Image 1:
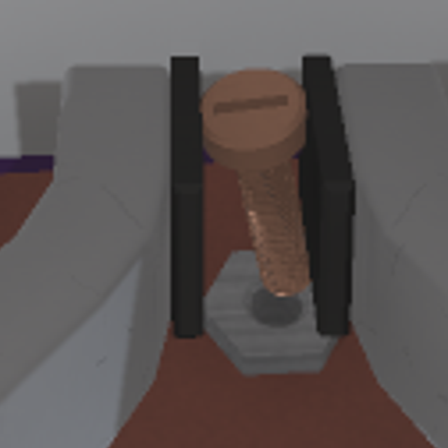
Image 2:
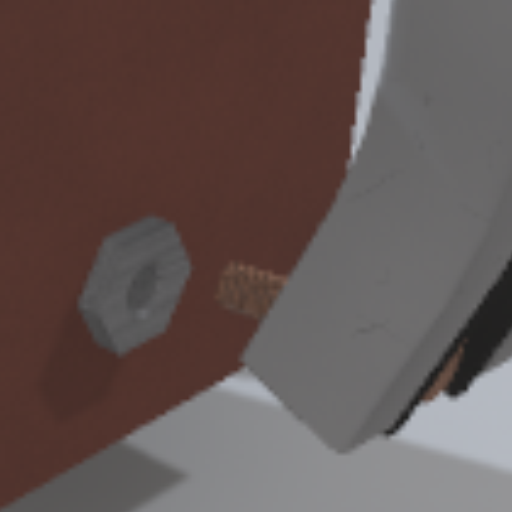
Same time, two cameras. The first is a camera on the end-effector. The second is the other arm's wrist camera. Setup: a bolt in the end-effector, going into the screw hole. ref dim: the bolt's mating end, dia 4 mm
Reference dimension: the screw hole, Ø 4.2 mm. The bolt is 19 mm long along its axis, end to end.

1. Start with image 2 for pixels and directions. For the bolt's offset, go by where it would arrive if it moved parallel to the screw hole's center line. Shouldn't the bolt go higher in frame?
No
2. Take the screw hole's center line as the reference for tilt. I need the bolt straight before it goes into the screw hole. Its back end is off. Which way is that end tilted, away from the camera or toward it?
Away from the camera.
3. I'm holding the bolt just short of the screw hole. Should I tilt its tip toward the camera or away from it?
Away from the camera.
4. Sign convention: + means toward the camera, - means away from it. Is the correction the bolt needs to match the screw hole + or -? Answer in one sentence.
The correction is -.
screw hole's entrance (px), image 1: (276, 300)
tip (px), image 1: (287, 276)
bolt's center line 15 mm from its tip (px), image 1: (259, 146)
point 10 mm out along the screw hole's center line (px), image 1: (281, 221)
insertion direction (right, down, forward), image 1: [-0.01, 0.70, 0.71]
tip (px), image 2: (227, 283)
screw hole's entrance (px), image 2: (146, 290)
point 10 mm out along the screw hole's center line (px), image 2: (238, 333)
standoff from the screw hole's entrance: 8 mm
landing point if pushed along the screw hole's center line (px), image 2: (149, 248)
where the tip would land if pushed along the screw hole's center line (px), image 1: (283, 342)
